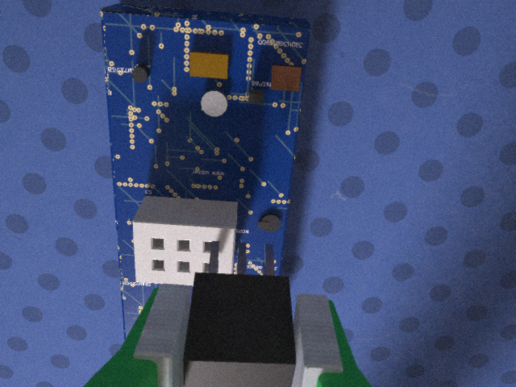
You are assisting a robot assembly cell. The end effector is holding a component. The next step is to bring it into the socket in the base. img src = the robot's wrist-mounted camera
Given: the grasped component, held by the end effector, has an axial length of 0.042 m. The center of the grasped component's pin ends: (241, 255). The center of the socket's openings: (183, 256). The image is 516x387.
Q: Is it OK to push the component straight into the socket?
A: No. Swing the component's rear end 3° left and 9° toward the camera, pivoting on its leading end. Move the component 17 mm left and 5 mm away from the camera. Then push it straight in.
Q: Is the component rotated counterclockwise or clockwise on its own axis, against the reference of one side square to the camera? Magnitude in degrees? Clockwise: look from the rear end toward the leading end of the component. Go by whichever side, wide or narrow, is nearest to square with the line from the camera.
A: 2° clockwise
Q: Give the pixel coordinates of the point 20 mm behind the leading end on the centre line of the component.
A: (240, 306)
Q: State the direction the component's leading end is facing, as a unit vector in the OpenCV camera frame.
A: [-0.01, -0.59, 0.81]
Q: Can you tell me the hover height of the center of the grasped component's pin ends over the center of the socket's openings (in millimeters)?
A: 2
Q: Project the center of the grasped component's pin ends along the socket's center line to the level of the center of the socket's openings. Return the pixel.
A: (241, 250)
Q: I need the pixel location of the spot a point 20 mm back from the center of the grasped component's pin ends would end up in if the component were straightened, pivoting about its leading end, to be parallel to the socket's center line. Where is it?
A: (238, 297)
